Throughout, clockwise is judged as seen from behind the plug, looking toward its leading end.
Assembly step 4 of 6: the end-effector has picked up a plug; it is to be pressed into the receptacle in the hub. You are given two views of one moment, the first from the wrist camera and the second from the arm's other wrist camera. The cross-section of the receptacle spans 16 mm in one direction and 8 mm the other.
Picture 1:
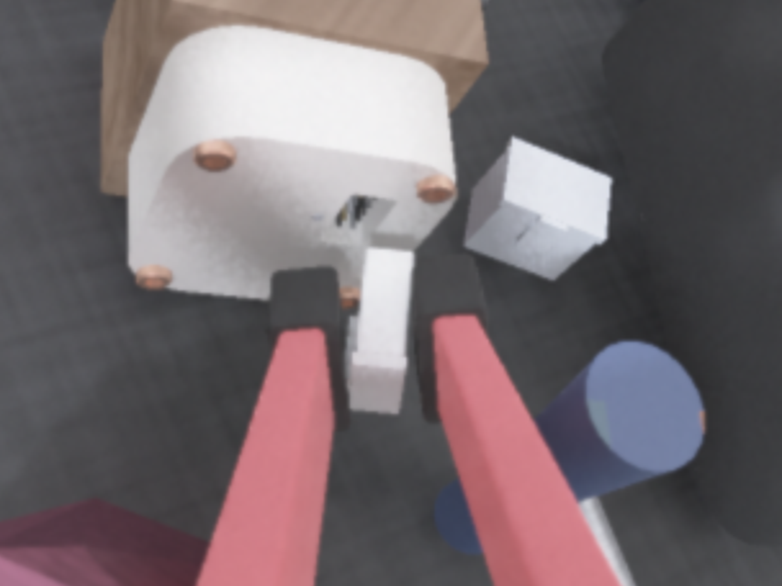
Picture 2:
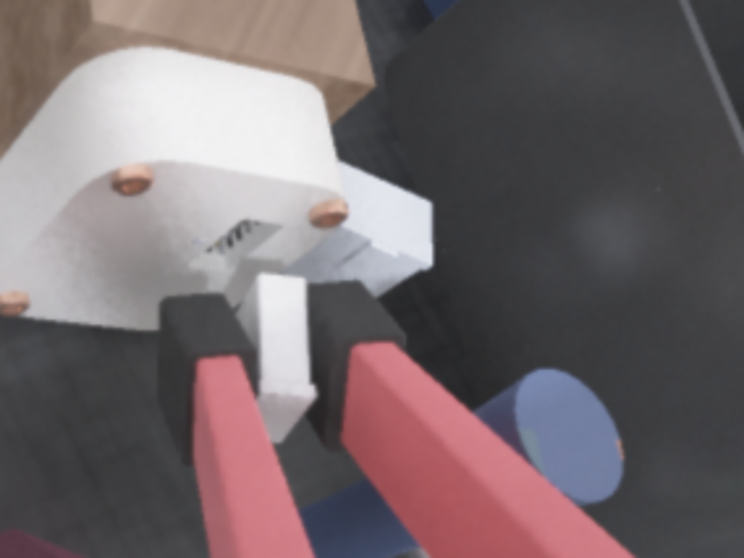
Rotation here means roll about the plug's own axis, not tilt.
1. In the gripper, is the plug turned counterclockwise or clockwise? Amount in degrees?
Clockwise, 5°
